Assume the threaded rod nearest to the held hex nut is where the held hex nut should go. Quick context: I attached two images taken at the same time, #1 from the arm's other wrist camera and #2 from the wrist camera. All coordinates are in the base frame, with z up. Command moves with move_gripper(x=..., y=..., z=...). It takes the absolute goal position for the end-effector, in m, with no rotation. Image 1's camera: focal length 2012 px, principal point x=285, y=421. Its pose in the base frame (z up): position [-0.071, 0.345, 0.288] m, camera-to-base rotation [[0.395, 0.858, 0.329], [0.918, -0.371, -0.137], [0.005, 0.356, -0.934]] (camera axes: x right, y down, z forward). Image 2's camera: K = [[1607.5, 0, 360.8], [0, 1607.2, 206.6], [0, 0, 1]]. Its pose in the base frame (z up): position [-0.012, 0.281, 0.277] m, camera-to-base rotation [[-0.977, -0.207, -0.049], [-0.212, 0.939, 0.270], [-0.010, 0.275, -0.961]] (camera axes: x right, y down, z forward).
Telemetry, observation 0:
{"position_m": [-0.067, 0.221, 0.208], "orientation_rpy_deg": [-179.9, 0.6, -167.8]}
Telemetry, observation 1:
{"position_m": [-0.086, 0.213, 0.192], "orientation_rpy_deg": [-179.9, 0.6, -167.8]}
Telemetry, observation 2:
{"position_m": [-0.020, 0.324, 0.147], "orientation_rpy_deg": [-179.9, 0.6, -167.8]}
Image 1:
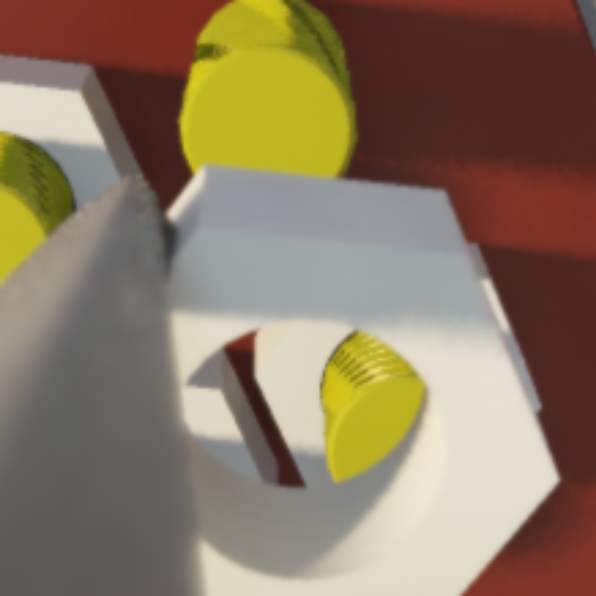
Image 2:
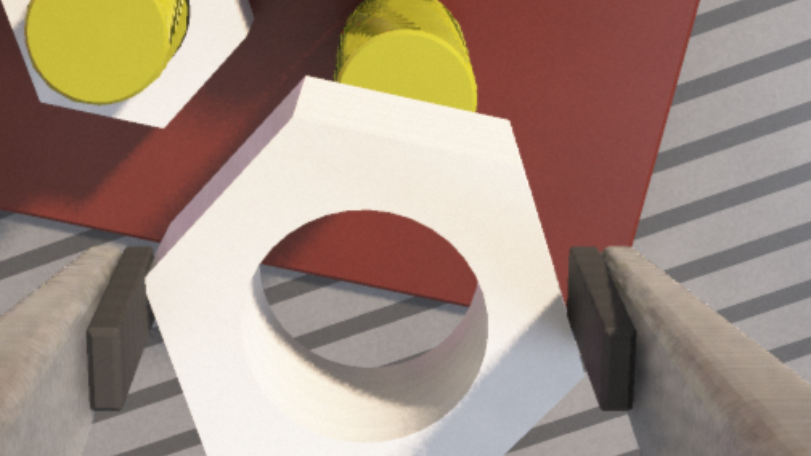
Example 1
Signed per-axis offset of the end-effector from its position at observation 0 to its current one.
[0.047, 0.103, -0.061]
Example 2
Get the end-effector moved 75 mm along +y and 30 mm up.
move_gripper(x=-0.020, y=0.399, z=0.177)
